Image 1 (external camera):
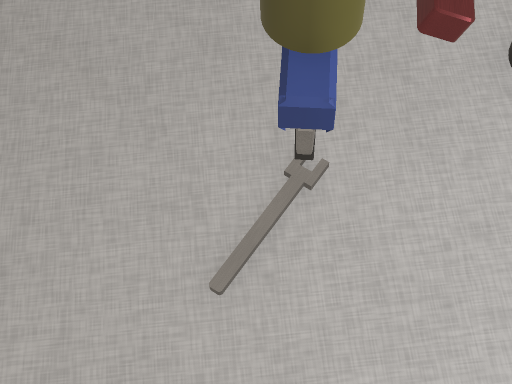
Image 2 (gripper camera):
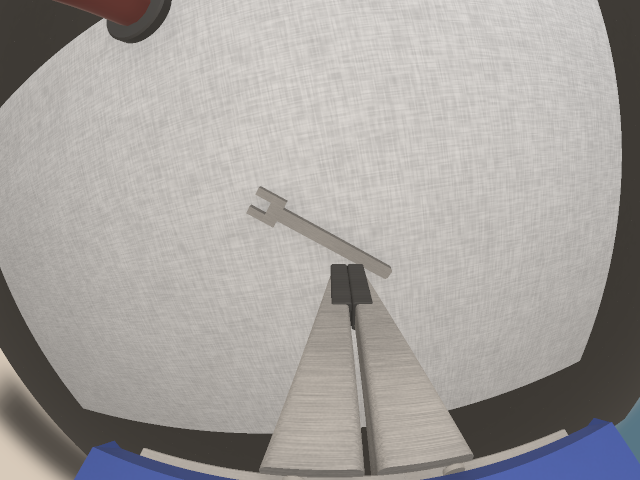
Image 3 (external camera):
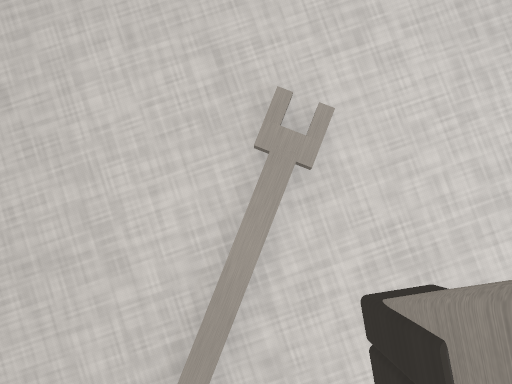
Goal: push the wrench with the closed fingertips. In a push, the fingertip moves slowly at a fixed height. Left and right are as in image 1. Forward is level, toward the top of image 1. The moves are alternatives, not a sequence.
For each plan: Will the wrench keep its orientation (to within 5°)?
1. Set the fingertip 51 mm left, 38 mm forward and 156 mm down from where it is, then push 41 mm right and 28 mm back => No.
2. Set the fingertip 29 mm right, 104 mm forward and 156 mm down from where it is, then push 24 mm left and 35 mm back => Yes.
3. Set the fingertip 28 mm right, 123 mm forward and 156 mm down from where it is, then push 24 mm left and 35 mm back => Yes.
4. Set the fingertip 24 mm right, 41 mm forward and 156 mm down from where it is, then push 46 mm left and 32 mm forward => No.
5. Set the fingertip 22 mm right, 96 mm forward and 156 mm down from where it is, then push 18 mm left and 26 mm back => Yes.
